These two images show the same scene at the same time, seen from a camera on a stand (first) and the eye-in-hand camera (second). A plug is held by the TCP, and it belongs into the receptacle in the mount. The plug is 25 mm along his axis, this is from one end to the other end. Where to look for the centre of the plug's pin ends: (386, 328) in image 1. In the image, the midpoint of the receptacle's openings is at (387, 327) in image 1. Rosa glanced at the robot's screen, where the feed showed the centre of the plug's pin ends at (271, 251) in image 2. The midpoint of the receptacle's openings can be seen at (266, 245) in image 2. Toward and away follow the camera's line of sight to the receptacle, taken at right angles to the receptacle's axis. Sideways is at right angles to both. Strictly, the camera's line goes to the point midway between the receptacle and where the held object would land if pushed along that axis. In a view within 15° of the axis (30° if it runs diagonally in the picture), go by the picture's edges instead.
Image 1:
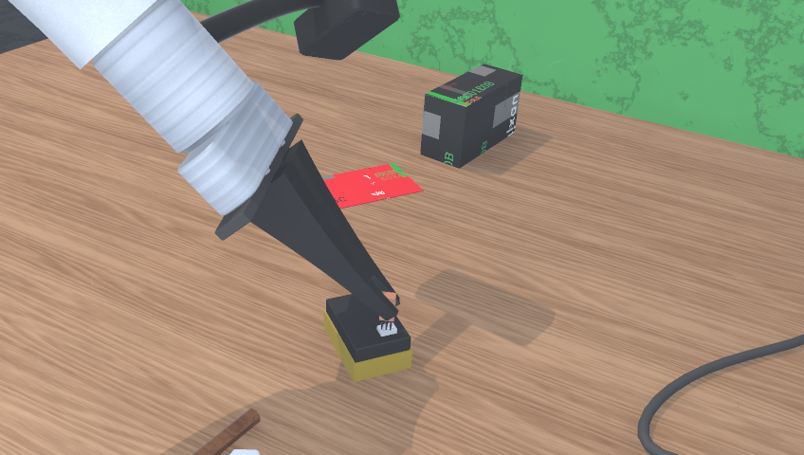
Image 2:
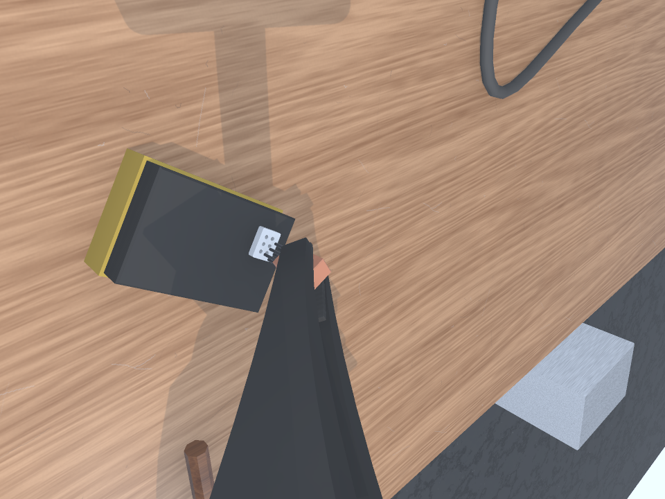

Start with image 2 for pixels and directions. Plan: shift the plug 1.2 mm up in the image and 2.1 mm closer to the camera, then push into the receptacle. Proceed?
No. Turn the plug 29.7° counterclockwise, as seen from its back end. Then make that move, and slide it straight in.
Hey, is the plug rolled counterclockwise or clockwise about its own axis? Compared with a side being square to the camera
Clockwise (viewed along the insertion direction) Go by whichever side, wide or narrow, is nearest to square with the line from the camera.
clockwise
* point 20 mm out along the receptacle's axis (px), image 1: (388, 300)
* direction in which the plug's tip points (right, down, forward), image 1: [-0.06, 0.85, 0.53]
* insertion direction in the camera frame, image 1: [-0.06, 0.85, 0.53]
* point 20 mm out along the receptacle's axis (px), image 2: (303, 263)
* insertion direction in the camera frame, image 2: [-0.64, -0.29, 0.71]
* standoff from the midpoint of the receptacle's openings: 1.4 mm
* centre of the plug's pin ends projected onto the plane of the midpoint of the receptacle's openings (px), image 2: (269, 250)
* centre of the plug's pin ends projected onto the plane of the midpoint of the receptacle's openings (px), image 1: (386, 330)
